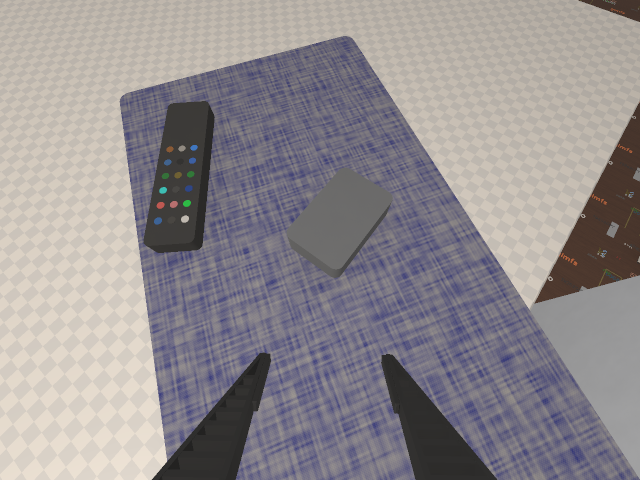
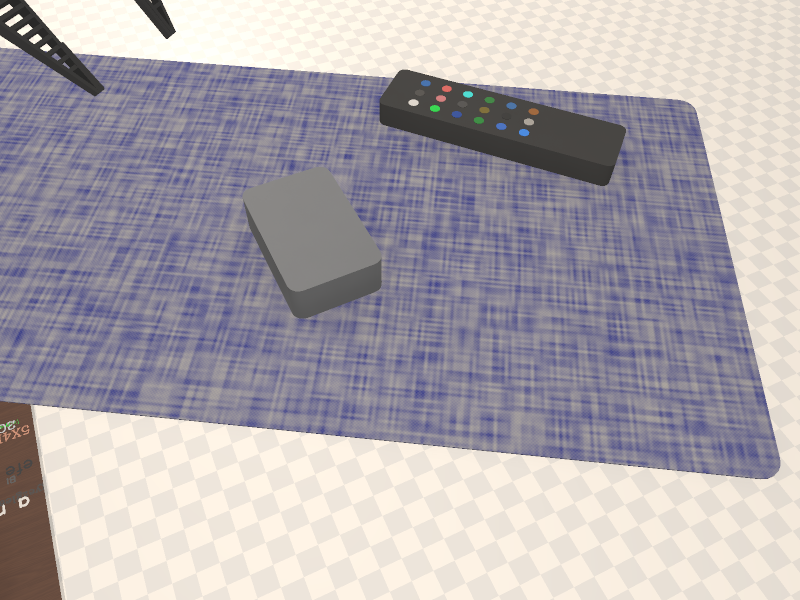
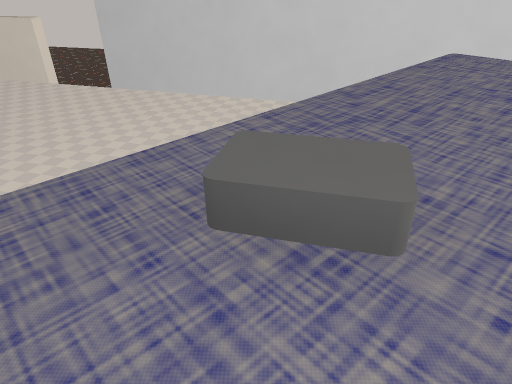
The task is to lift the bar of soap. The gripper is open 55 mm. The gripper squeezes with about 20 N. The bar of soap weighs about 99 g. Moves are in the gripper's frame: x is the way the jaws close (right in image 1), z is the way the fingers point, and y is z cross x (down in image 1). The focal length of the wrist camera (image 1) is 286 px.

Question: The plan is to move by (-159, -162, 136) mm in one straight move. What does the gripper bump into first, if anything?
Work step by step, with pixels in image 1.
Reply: Path of the gripper's tip: (325, 357) to (127, 68)
Height above the table: 89 mm to 89 mm
Nothing is in the way.
Answer: Nothing

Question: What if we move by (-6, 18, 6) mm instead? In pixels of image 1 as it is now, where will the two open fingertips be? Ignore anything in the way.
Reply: (263, 377) and (365, 378)

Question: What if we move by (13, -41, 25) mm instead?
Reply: (299, 262) and (401, 262)

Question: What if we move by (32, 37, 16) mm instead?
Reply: (333, 391) and (427, 392)

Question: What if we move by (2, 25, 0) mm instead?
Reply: (276, 396) and (381, 398)

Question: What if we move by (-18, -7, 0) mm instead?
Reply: (234, 345) and (346, 346)

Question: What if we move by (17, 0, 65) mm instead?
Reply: (311, 295) and (389, 295)

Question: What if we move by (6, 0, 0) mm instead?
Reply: (283, 357) and (393, 358)
